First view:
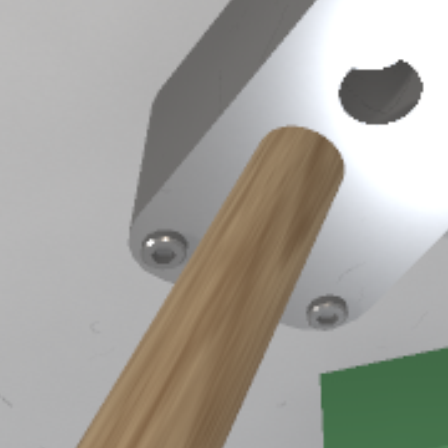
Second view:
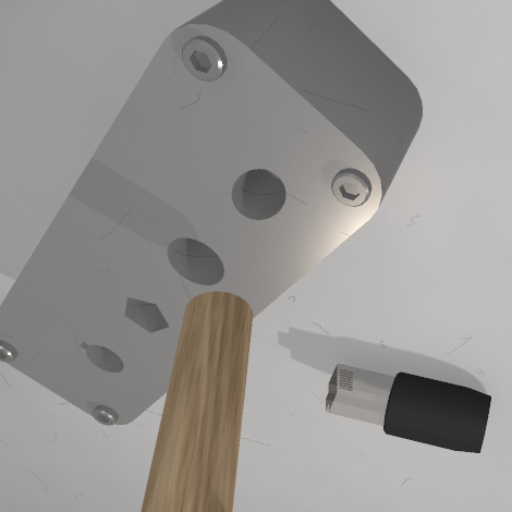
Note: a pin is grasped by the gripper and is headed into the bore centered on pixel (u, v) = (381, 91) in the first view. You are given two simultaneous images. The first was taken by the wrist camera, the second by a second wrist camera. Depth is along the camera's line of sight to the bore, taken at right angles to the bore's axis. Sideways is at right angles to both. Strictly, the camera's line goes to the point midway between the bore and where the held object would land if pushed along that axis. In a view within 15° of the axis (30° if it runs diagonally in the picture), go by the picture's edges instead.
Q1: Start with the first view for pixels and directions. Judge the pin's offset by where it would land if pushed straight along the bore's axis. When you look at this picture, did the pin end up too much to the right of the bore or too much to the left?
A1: left
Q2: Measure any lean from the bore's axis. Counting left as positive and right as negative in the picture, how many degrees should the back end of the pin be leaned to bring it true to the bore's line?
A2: -20°
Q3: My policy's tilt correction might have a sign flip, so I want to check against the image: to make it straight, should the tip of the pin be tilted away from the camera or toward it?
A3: The tip should be tilted toward the camera.
